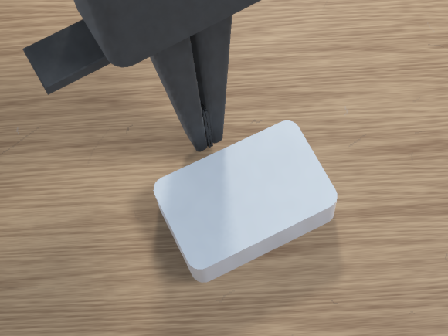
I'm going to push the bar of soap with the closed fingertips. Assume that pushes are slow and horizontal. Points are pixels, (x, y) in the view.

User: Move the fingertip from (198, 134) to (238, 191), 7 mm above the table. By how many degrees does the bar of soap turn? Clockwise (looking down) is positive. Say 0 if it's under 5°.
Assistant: 0
